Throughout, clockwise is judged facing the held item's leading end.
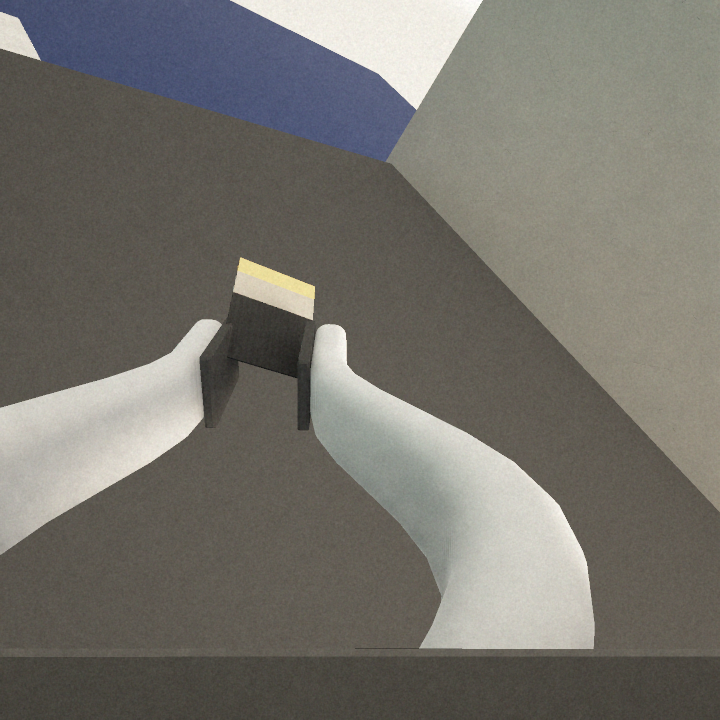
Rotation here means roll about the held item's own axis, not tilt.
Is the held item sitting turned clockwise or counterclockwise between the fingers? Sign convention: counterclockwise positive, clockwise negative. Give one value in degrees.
27
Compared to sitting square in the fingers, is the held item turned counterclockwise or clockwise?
counterclockwise
